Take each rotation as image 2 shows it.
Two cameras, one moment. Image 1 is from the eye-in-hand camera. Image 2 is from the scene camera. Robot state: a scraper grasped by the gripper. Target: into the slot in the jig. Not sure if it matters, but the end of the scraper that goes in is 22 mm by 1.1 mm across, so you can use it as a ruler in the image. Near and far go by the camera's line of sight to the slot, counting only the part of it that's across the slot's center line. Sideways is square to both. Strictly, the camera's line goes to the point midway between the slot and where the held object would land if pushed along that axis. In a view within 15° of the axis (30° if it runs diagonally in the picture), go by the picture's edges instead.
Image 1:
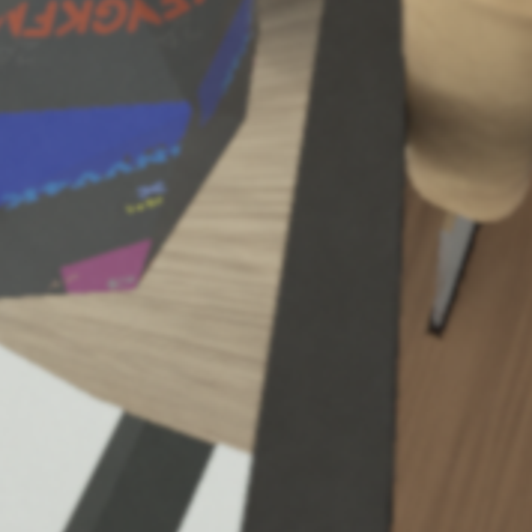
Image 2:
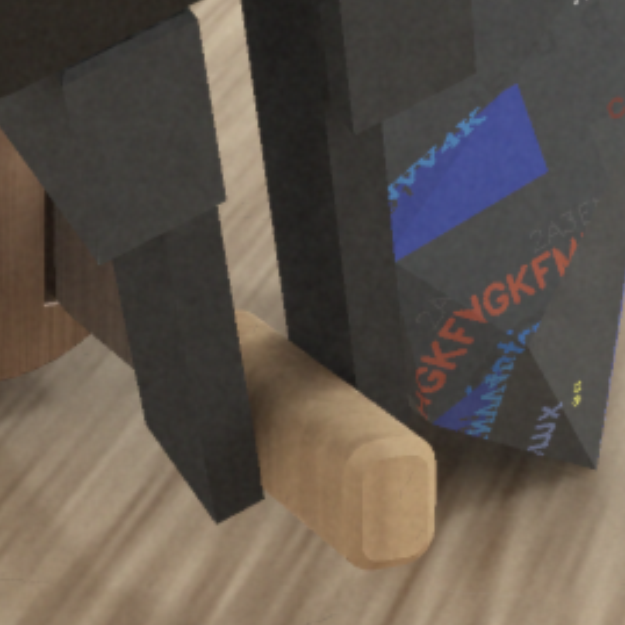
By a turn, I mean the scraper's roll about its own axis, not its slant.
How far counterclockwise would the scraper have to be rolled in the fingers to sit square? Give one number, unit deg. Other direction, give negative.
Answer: 20.4
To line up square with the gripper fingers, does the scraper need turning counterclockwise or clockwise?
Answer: Counterclockwise
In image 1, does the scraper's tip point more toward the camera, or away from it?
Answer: Away
